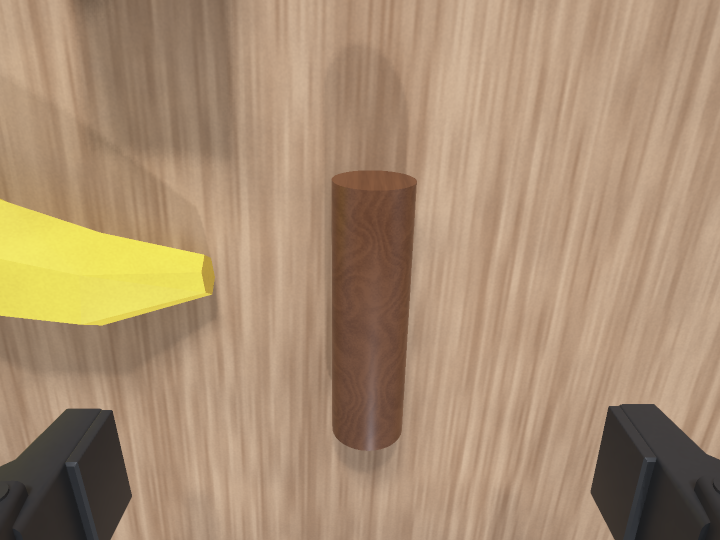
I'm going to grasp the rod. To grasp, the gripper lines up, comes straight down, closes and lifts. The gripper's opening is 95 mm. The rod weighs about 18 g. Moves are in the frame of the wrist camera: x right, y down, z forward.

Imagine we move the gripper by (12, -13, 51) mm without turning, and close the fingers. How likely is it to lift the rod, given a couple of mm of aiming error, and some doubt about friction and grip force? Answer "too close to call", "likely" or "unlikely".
likely
